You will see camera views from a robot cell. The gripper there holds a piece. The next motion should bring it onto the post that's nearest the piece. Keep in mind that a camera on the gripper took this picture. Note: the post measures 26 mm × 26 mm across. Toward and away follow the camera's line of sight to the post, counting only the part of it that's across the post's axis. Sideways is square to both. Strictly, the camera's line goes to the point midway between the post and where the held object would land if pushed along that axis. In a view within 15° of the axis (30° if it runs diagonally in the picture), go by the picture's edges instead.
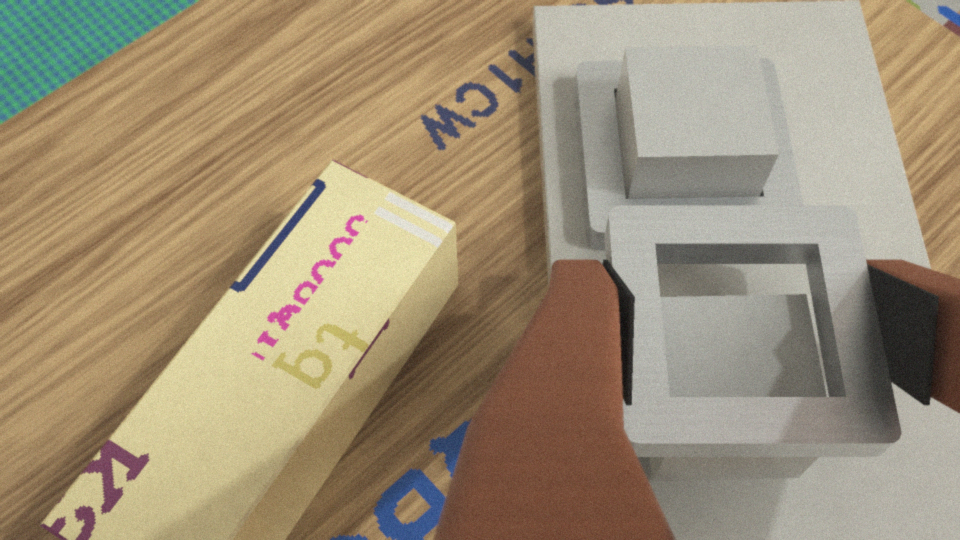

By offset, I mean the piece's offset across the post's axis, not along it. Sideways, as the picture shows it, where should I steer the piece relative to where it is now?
Further right
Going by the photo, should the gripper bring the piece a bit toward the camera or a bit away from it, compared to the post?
A bit toward the camera, 4.5 mm.
